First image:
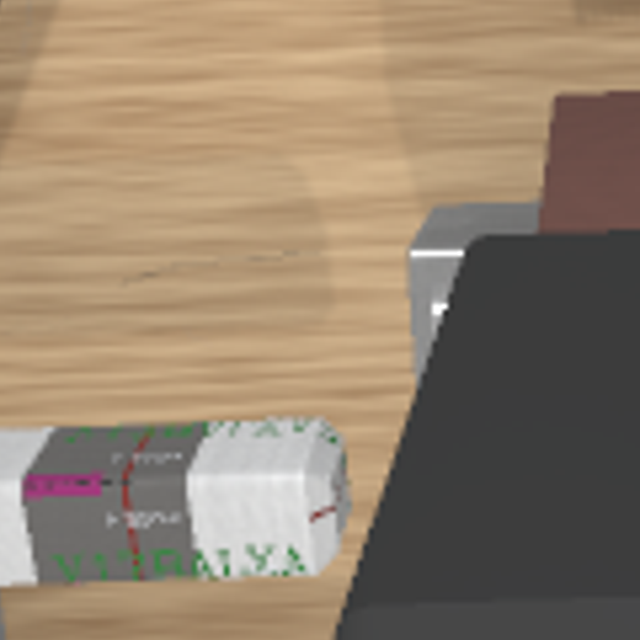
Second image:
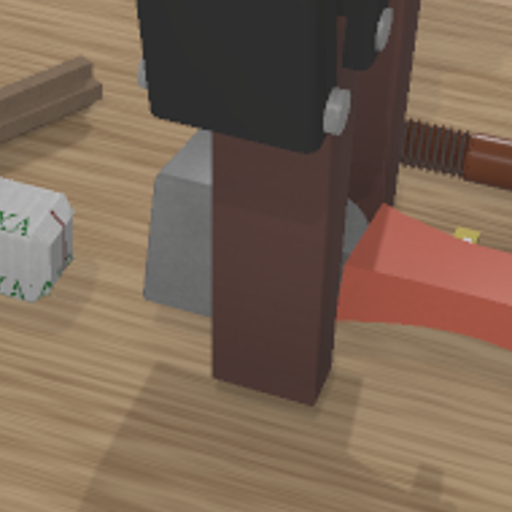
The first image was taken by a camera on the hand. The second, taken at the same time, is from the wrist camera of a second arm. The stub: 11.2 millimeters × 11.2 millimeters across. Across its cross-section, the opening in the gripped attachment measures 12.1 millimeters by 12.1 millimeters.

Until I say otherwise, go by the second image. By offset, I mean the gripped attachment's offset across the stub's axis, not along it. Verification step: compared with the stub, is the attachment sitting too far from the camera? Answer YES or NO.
YES

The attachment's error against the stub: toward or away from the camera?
Away

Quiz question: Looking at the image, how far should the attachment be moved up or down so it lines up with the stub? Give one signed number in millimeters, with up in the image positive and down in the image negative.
-9 mm

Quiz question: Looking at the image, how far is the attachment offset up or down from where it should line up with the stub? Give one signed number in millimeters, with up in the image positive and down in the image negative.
+9 mm

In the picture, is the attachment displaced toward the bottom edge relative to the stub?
No
